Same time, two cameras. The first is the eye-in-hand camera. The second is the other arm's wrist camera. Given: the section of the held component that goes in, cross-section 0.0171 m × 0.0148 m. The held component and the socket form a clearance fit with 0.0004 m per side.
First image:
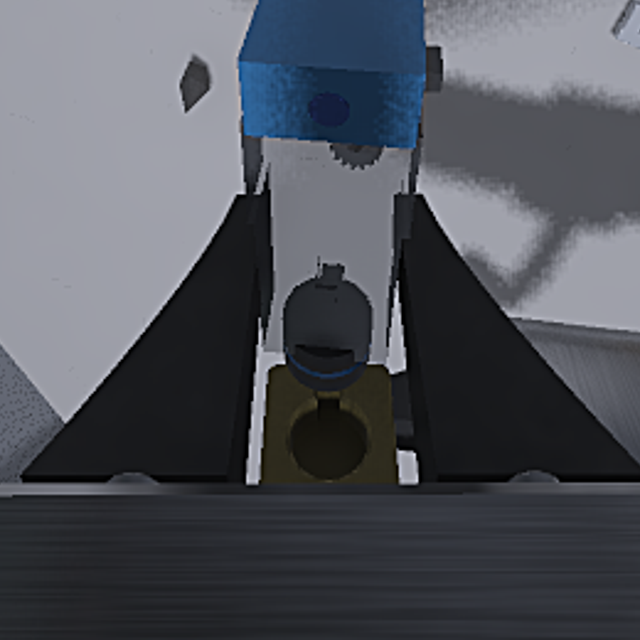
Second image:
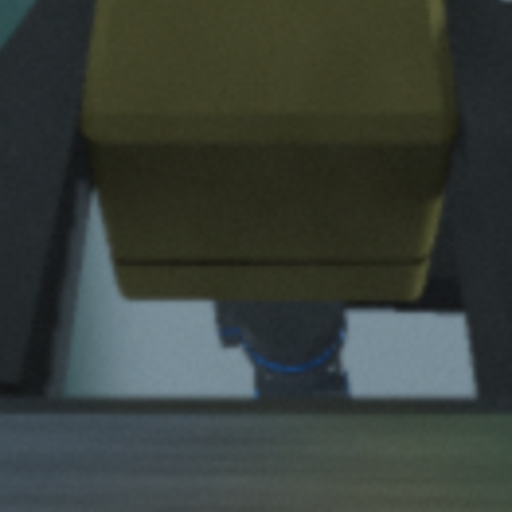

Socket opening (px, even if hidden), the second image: [269, 176]
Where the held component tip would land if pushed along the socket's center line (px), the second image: [291, 175]
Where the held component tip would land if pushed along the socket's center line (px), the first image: [328, 447]
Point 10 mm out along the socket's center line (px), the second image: [269, 218]
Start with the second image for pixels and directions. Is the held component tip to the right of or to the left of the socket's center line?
Right
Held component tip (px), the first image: [326, 351]
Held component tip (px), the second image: [288, 289]
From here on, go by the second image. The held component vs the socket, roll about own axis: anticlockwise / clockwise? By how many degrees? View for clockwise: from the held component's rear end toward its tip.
Clockwise, 6°
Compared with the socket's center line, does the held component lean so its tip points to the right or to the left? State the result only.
Left
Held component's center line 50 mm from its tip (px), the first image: [333, 134]
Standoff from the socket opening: 3.03 cm
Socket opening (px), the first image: [328, 435]
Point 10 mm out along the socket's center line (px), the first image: [328, 406]
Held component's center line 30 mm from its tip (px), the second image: [299, 379]
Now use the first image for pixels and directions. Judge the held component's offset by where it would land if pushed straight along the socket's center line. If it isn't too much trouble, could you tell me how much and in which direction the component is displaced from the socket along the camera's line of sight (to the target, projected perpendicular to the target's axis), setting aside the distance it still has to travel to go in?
2.4 mm toward the camera
